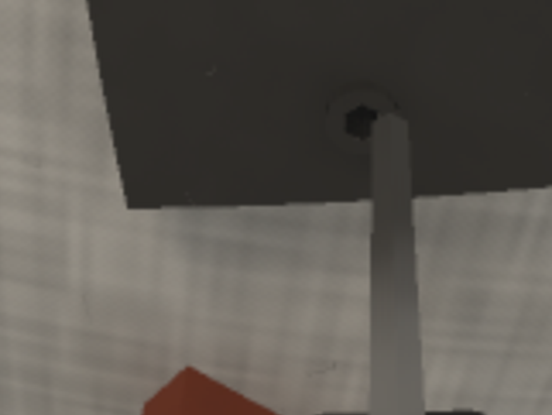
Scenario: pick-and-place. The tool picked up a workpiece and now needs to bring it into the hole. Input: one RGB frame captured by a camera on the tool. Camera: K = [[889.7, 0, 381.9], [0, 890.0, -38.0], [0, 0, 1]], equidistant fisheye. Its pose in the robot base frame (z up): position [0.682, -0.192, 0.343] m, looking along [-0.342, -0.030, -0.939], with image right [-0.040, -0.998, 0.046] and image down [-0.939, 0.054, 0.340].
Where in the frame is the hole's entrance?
[362, 123]

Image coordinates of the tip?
[390, 129]

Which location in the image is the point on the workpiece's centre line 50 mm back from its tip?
[395, 345]

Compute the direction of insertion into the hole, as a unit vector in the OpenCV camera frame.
[-0.05, -0.34, 0.94]

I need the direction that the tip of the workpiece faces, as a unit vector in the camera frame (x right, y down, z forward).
[0.00, -0.32, 0.95]

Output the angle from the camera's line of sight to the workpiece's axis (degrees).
29 deg

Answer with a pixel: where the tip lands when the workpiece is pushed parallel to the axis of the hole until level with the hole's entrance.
[387, 106]

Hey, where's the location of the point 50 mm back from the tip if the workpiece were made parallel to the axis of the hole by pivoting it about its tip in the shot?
[414, 351]

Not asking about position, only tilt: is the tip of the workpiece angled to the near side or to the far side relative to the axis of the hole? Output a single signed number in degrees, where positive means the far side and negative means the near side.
1

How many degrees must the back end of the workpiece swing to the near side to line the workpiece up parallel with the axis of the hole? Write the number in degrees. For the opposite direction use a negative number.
-1

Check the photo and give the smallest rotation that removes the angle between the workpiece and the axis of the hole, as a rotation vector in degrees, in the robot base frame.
[2, -1, 0]

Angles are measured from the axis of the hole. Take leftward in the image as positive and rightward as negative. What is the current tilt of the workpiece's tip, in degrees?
-2°

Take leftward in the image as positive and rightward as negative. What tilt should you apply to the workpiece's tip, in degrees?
2°

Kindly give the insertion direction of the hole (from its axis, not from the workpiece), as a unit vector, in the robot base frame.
[0.00, 0.00, -1.00]

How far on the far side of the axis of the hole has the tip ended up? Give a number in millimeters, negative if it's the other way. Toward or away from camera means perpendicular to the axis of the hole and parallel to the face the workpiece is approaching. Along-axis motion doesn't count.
-2.8

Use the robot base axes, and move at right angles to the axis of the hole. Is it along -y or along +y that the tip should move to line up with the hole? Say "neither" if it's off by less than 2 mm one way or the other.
+y
